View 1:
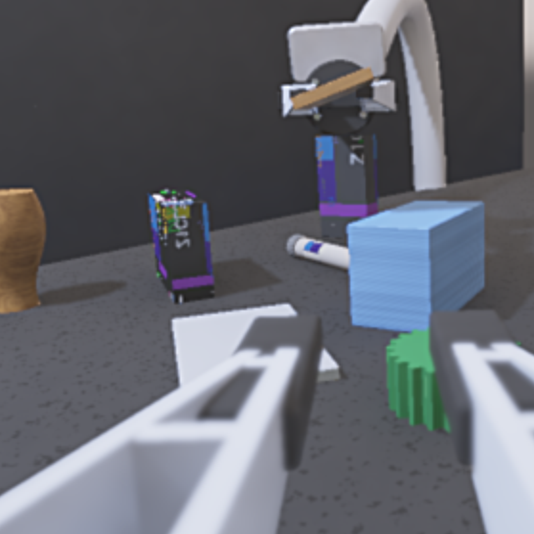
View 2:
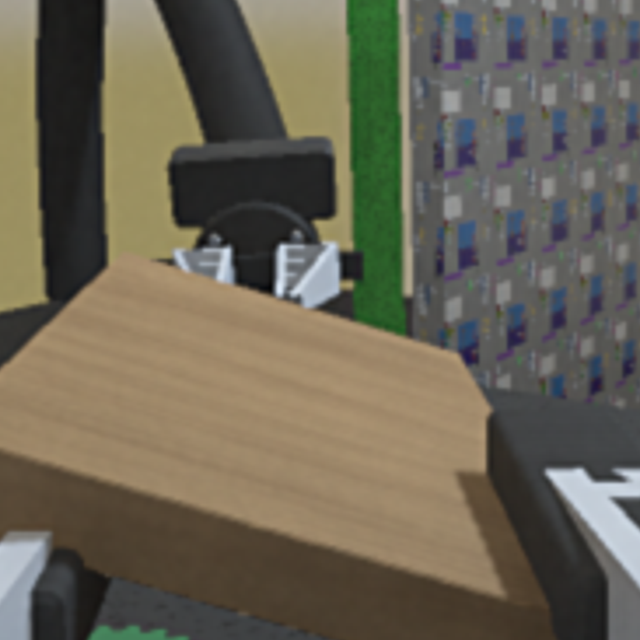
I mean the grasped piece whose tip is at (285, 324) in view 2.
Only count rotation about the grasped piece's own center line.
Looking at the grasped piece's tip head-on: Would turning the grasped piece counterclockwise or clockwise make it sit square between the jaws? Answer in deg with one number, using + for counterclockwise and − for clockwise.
-19
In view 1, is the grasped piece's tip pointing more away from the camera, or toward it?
toward
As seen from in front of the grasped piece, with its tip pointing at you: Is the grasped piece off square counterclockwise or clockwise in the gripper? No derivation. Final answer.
counterclockwise
